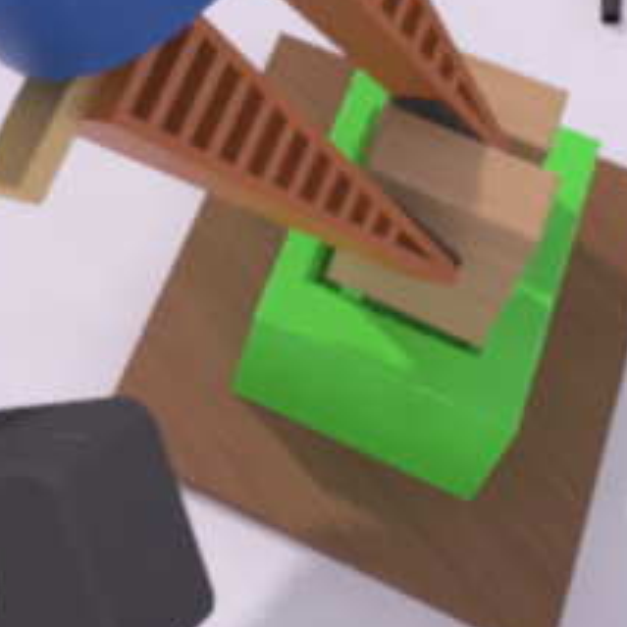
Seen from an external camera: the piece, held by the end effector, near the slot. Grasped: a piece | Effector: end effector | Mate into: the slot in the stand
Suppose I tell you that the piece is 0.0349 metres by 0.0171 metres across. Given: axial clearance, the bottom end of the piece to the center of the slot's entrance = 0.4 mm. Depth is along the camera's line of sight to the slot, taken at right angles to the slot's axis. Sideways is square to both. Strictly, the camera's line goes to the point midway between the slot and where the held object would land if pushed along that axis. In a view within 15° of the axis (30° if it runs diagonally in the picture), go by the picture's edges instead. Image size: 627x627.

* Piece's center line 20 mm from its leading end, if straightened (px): (434, 238)
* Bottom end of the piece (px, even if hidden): (413, 281)
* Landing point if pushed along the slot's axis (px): (413, 282)
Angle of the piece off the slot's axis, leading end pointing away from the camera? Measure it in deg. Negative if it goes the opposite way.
-1.2
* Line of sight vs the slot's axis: 30.8 degrees
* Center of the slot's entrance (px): (404, 278)
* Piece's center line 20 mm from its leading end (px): (434, 236)
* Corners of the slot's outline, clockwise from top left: (339, 214), (494, 279), (472, 347), (314, 277)
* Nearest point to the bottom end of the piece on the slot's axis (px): (404, 277)
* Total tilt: 1.2 degrees
